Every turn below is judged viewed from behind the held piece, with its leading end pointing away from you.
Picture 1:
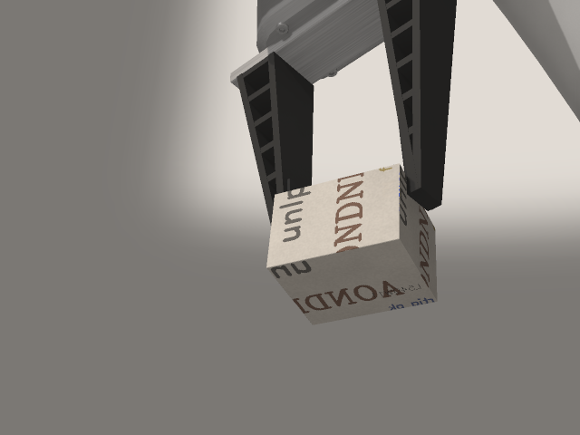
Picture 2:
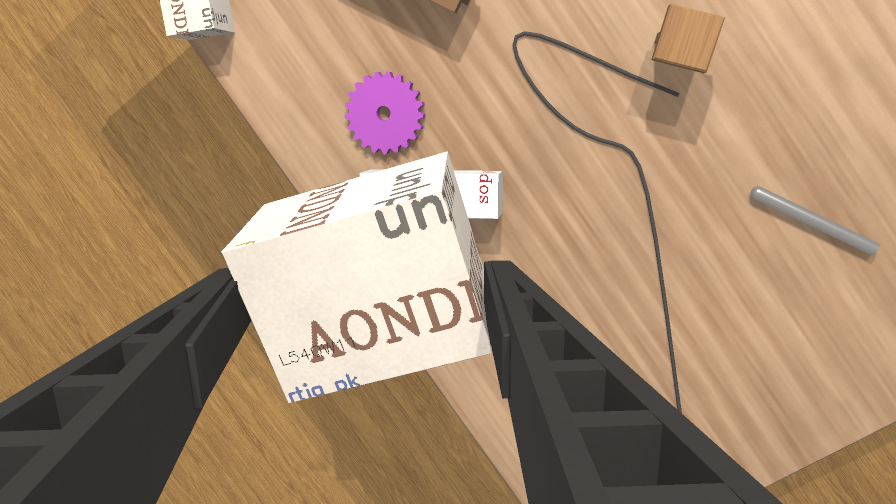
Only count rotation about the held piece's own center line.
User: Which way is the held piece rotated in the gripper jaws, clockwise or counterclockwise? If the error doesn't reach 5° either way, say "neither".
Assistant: counterclockwise
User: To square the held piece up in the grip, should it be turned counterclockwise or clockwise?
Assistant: clockwise
